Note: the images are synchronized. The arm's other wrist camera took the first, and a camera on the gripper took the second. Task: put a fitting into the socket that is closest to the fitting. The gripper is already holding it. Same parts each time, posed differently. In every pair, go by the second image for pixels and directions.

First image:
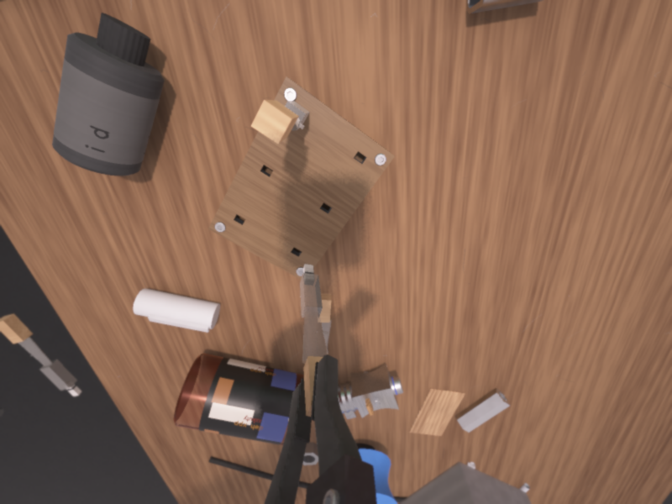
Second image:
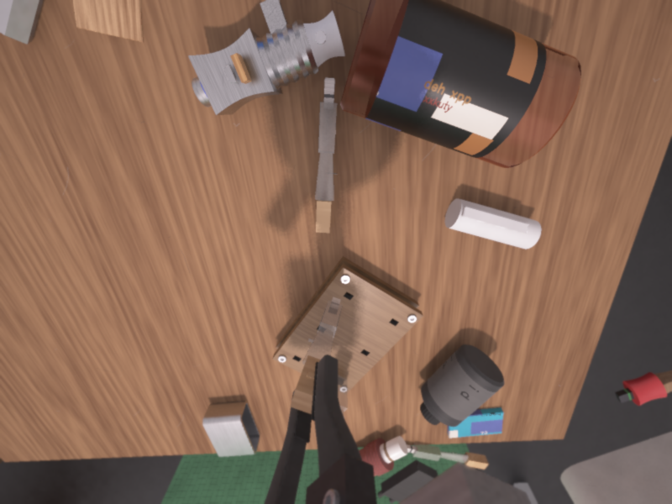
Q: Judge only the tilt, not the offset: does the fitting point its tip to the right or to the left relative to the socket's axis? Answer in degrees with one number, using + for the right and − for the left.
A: 7

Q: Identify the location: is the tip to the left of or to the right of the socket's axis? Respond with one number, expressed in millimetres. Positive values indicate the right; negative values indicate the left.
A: -7.7

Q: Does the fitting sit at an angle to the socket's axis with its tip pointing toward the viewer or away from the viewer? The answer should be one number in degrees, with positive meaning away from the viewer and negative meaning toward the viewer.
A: 9
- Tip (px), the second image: [336, 300]

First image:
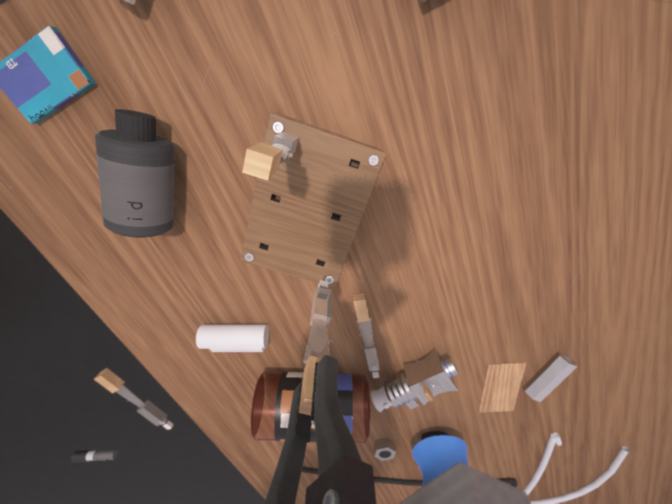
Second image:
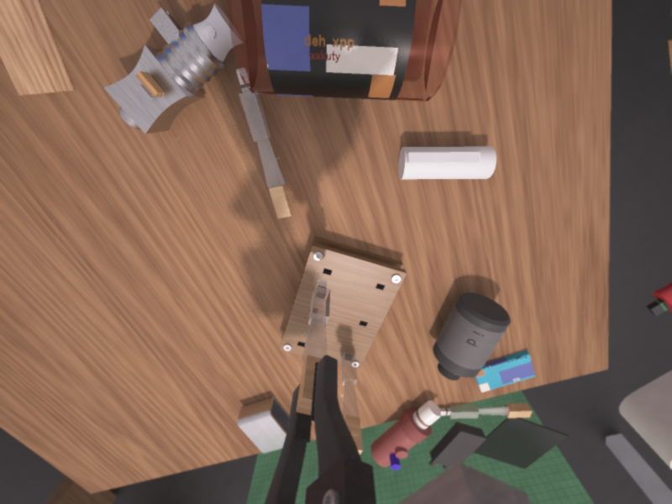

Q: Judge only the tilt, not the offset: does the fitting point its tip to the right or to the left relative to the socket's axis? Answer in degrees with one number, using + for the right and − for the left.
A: 0

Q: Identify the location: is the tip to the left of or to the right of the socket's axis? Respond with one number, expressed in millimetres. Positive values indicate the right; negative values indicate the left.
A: -2.9

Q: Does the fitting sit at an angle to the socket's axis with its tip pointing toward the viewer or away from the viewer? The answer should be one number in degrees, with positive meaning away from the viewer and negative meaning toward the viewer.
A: 0
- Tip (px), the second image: [321, 282]
